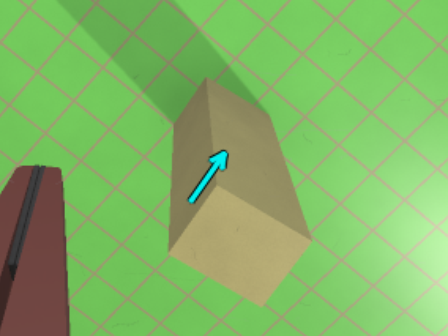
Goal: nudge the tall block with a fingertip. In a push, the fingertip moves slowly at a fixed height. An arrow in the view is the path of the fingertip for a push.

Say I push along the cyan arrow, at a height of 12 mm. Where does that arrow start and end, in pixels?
From (191, 200) to (224, 153)

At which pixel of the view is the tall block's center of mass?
(228, 170)

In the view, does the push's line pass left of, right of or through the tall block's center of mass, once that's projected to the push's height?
Right of it

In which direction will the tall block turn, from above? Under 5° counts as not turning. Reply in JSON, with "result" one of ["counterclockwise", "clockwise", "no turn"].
{"result": "counterclockwise"}
